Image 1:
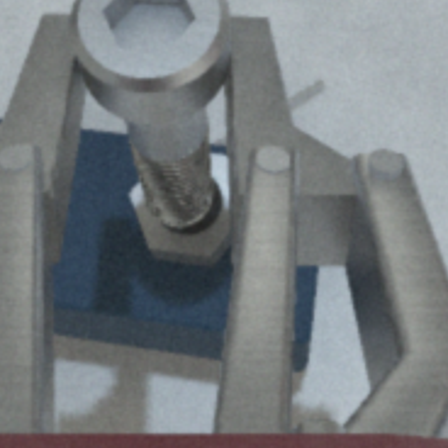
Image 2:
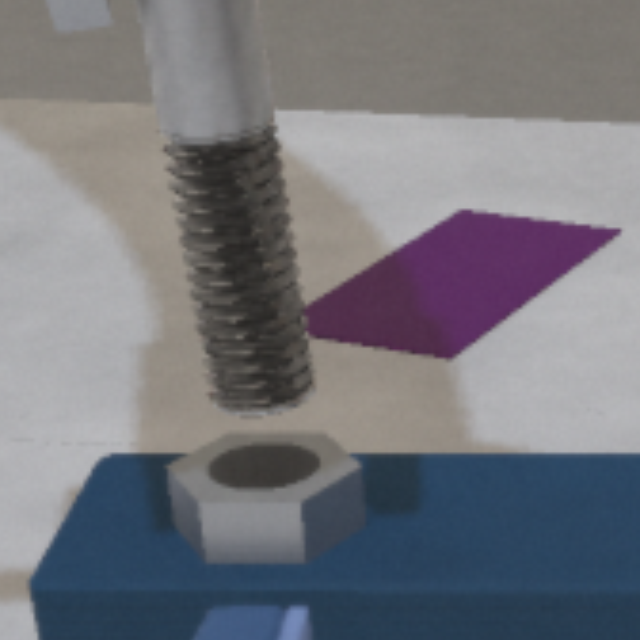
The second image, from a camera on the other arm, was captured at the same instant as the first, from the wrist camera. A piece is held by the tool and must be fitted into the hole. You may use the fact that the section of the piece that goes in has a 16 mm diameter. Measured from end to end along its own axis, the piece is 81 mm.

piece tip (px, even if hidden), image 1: (179, 194)
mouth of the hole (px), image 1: (188, 201)
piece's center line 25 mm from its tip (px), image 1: (172, 153)
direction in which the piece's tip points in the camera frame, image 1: [0.02, 0.49, 0.87]
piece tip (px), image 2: (263, 394)
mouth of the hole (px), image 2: (263, 465)
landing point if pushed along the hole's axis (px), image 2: (270, 460)
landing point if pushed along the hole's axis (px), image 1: (184, 207)
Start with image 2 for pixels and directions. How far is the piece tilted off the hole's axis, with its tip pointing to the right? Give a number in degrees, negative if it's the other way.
+3.1
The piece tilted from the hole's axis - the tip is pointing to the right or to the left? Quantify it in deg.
3.1 degrees right
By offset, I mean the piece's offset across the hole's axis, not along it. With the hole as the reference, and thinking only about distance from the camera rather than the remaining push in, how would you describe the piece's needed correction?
Closer to the camera
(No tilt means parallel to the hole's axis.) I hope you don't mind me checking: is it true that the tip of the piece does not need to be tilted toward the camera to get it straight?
No
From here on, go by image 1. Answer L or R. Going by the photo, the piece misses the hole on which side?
L
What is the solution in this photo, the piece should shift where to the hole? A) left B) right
B
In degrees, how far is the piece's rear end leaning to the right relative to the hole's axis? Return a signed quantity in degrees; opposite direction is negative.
+3.6
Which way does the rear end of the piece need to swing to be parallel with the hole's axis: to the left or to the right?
left
